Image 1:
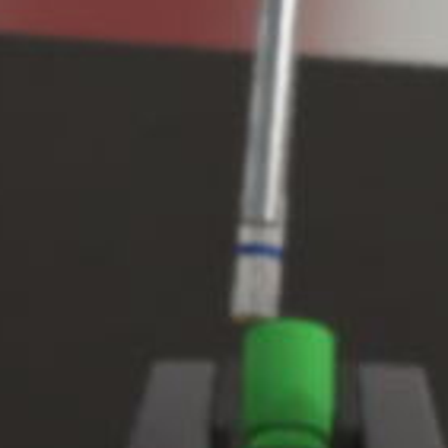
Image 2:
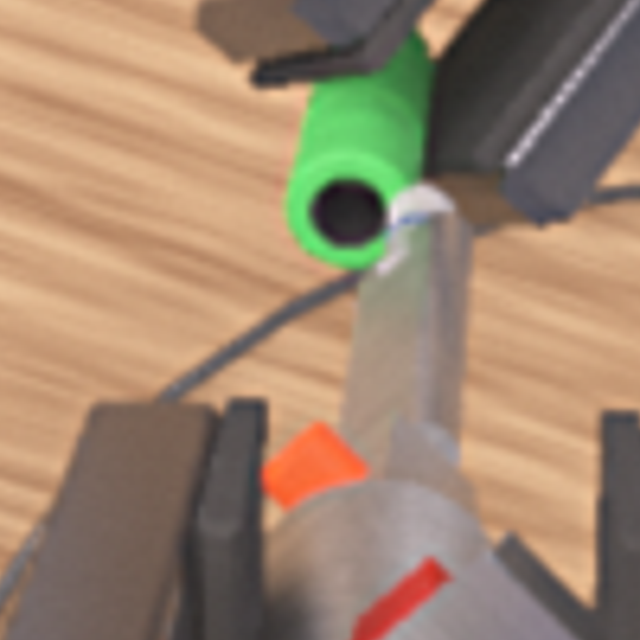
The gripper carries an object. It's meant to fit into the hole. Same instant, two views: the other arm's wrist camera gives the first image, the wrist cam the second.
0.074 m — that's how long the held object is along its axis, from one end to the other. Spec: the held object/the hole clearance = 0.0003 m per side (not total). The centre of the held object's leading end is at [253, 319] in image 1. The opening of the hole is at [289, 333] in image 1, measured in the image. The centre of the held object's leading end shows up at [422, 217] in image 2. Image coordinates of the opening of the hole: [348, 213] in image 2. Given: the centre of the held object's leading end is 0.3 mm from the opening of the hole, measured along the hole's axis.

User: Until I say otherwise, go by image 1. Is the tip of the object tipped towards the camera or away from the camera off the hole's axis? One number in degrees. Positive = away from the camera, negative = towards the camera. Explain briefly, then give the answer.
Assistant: Tip at [253, 319]
20 mm back along its center line: [272, 88]
If it were straight, that would be at [260, 94]
The difference has a component of 8.3 px towards the camera
At about 5.14 px/mm, that's 8.3 / 5.14 = 1.6 mm
Its tail end leans asin(1.6 / 20) = 5° that way, so its tip points away from the camera
Answer: 5
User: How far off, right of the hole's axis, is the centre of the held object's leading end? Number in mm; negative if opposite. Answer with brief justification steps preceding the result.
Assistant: Tip at [253, 319], hole at [289, 333]
Gap along the axis ≈ 0.3 mm
Pushed straight in, it lands at [252, 322]
Its miss has a component of 36.6 px left
Scale that way ≈ 12.26 px/mm
Offset = 36.6 / 12.26 = 3.0 mm
Answer: -3.0
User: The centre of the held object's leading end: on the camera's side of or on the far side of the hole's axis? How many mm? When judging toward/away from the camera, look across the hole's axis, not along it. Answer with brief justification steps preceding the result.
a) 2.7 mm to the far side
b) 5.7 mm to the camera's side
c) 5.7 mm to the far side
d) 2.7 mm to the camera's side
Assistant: Image 1: tip at [253, 319], hole at [289, 333]
Image 2: tip at [422, 217], hole at [348, 213]
Let g be the gap along the axis, d the offset away from image 1's camera, and s the offset to the right in image 1
s ≈ -3.0 mm
In image 1 it looks 1.1 mm out along the axis: 0.95 g - 0.3 d = 1.1
In image 2 it looks -0.5 mm out along the axis: 0.42 g + 0.77 d - 0.49 s = -0.5
Solving: g = 0.3 mm, d = -2.7 mm
Answer: d
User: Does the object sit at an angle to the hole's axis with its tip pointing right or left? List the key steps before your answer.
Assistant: Tip at [253, 319]
20 mm back along its center line: [272, 88]
If it were straight, that would be at [260, 94]
The difference has a component of 11.9 px right
At about 11.68 px/mm, that's 11.9 / 11.68 = 1.0 mm
Its tail end leans asin(1.0 / 20) = 3° that way, so its tip points left
Answer: Left
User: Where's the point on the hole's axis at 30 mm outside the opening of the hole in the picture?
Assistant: [297, 11]
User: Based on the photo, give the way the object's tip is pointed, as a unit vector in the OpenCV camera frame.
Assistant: [-0.08, 0.94, -0.34]
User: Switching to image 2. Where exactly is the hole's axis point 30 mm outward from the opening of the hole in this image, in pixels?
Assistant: [299, 482]
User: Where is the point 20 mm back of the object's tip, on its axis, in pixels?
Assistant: [406, 351]
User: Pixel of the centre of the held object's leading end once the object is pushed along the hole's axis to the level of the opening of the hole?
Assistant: [422, 215]
